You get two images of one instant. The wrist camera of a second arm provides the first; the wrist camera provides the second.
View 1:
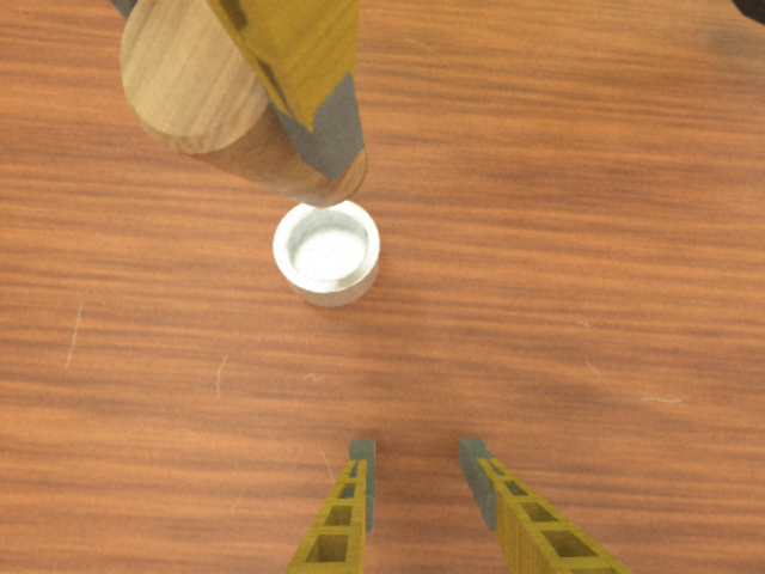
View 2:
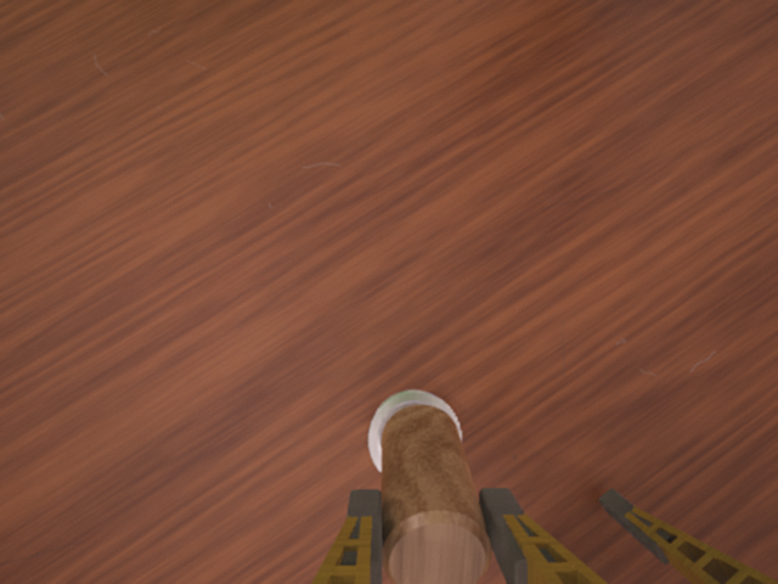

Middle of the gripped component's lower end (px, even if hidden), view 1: (325, 162)
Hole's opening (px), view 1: (326, 242)
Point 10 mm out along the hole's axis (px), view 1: (323, 230)
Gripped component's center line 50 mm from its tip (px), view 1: (209, 70)
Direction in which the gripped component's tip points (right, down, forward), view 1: [0.20, -0.05, 0.98]
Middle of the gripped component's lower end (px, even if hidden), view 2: (419, 435)
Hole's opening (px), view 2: (414, 439)
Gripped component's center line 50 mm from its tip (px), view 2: (435, 547)
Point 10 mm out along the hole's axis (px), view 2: (415, 442)
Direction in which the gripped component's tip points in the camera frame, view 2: [-0.03, -0.28, 0.96]
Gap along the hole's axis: 42 mm
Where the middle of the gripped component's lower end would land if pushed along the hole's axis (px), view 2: (415, 423)
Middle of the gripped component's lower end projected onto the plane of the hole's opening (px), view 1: (338, 230)

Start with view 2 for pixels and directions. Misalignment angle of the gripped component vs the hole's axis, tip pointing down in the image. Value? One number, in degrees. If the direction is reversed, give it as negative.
-27

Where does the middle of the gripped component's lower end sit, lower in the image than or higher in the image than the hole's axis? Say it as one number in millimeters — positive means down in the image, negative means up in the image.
-7

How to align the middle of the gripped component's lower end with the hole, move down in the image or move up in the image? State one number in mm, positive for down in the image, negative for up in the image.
7
